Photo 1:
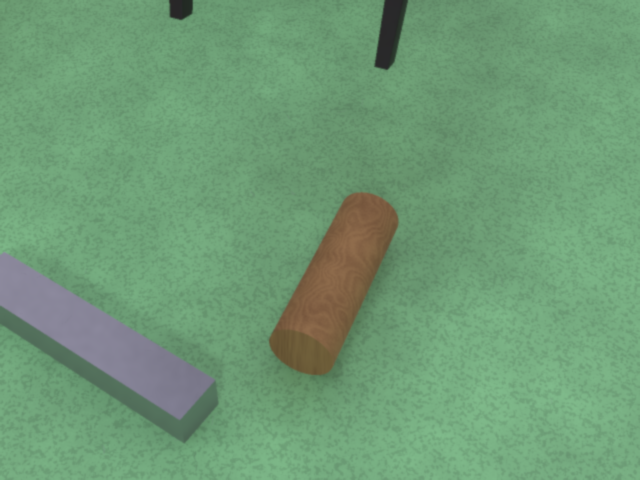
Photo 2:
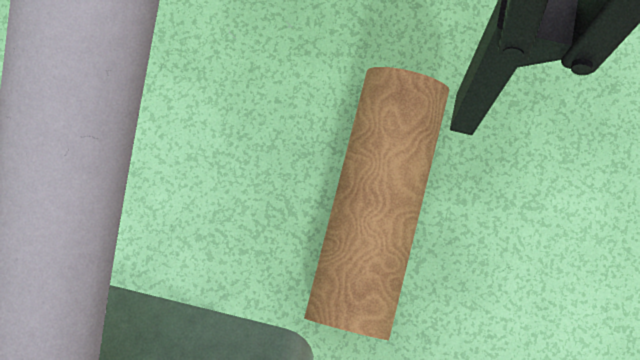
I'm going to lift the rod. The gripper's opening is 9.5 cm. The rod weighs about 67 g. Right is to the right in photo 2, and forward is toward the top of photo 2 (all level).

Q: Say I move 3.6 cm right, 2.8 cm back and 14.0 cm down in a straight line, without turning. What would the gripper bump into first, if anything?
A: Nothing
